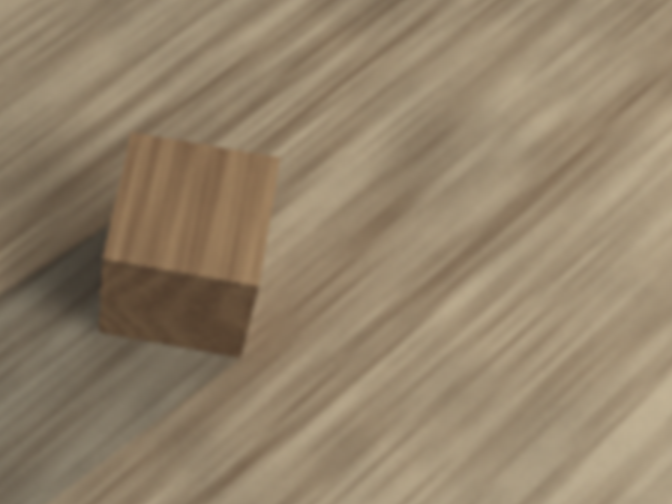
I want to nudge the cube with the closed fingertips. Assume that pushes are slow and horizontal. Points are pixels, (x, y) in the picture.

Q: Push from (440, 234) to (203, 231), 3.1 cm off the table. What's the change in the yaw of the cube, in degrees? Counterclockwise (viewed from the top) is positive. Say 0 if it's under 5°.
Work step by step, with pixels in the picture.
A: In the picture, it goes mostly left.
The center of mass is at (186, 247). Projected to the push's height, it's at (189, 229).
The push's line passes through the center of mass.
Pushing left, through the center of mass, slides it with almost no turn.
Answer: 0
